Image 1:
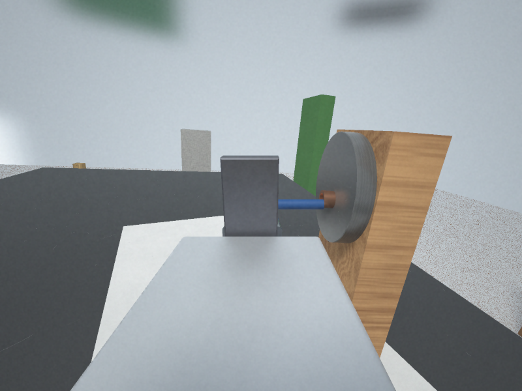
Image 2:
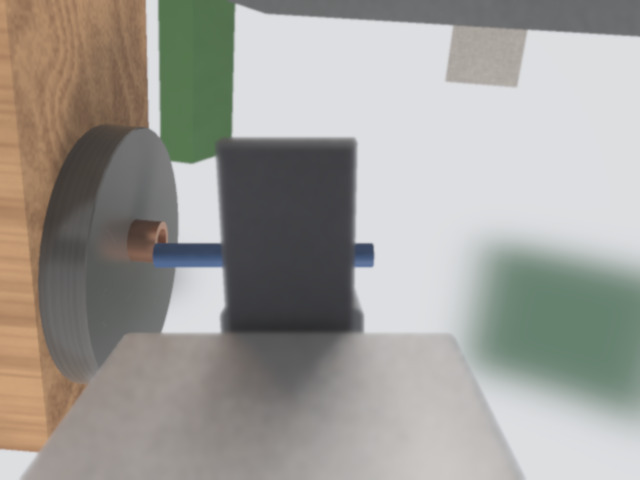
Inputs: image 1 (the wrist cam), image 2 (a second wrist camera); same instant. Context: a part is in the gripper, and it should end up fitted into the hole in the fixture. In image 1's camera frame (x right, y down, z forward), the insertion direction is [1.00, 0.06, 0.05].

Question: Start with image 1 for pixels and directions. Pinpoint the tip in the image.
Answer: (322, 204)
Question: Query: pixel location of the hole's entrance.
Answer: (321, 198)
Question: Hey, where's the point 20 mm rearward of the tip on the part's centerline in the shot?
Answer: (300, 204)
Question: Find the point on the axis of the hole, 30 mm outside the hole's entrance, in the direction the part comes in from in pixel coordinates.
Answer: (290, 196)
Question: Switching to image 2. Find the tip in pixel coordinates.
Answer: (156, 255)
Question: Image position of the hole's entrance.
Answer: (161, 242)
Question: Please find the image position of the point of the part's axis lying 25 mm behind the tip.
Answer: (223, 255)
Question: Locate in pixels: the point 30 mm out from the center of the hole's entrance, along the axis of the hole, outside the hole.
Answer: (236, 248)
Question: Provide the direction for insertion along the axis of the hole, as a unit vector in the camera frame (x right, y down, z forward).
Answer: [-1.00, -0.08, 0.01]
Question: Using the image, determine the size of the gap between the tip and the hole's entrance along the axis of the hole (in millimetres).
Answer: 3
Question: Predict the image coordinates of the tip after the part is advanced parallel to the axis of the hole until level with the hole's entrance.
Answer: (148, 254)
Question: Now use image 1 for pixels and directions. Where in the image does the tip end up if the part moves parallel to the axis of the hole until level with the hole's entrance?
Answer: (326, 204)
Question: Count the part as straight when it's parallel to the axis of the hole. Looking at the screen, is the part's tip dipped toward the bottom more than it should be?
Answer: No
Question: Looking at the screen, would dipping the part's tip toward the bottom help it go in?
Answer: Yes
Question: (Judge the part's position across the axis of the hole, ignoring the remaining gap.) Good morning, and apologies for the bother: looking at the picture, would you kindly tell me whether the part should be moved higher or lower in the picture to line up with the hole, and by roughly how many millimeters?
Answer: Higher, by 5 mm
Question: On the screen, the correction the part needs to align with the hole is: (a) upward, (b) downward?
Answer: (a) upward
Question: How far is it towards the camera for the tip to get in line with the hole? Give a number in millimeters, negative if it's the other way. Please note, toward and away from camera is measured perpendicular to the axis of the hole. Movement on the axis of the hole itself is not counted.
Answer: -15
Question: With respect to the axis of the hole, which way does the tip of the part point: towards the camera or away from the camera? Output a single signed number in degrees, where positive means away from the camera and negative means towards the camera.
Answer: -3.0
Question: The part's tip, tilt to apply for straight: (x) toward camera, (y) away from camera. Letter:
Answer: y
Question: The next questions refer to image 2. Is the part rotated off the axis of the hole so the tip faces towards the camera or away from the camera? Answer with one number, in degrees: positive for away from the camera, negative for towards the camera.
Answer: -0.1
